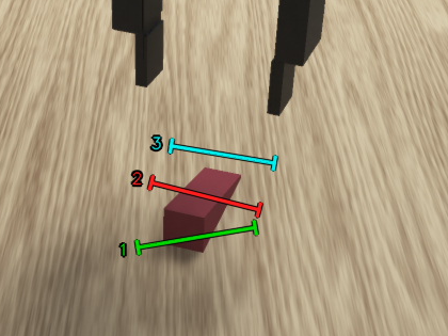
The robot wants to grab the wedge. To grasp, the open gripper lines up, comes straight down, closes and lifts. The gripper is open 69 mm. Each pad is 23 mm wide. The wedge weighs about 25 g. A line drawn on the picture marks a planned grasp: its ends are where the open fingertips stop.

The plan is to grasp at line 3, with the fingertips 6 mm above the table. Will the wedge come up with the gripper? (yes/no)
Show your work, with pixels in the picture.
Open fingertips: [171, 145] and [274, 163]
Way in: clear.
Between the pads: nothing. They close 13 mm to the side of it.
Answer: no
